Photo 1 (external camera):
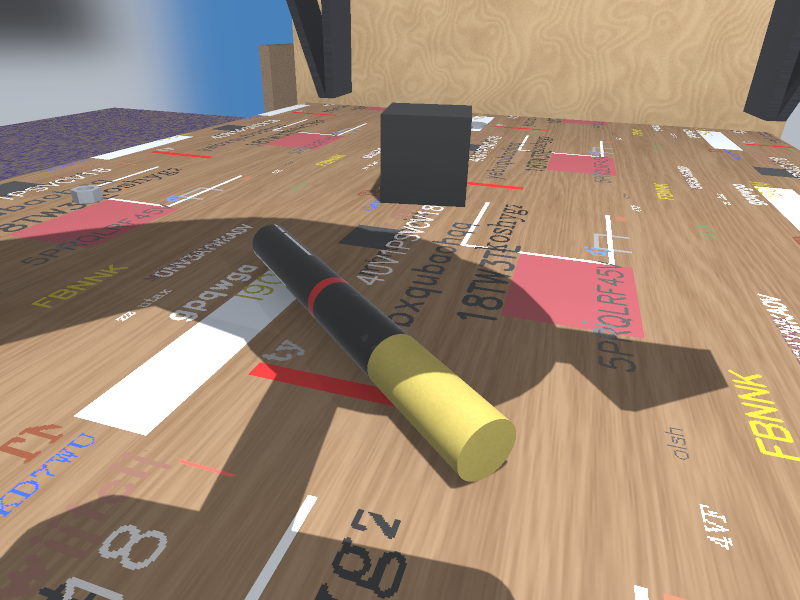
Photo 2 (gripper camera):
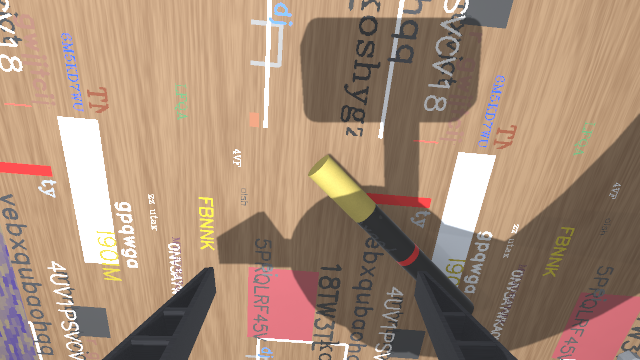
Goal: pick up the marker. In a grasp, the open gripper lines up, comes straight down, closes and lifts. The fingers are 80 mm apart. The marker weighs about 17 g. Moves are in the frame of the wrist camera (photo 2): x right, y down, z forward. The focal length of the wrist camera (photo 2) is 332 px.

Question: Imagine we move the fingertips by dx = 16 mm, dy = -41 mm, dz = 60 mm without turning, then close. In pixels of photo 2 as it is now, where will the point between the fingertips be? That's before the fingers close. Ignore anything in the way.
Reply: [344, 179]

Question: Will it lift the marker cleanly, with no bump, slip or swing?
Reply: Yes.
